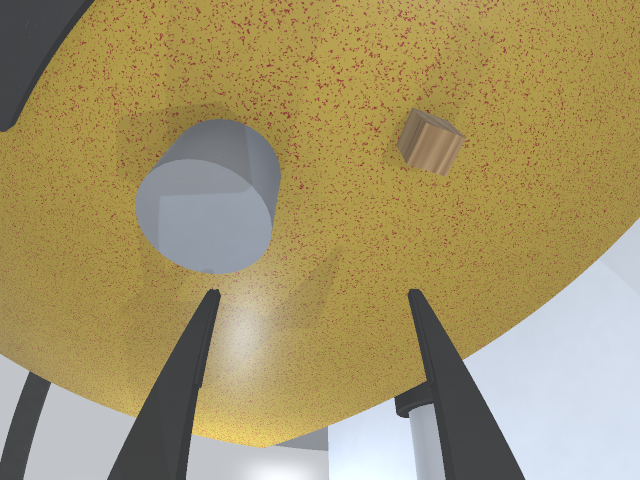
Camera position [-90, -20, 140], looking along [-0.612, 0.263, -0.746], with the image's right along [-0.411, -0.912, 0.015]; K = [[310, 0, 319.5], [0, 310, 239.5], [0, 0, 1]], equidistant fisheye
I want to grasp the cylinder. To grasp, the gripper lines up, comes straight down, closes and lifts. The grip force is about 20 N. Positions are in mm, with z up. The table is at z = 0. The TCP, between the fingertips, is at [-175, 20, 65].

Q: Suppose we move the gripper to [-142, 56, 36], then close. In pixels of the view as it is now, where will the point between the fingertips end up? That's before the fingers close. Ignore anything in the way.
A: [206, 217]

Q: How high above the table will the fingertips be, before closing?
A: 36 mm

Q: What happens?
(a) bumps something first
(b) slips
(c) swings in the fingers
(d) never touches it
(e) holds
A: e
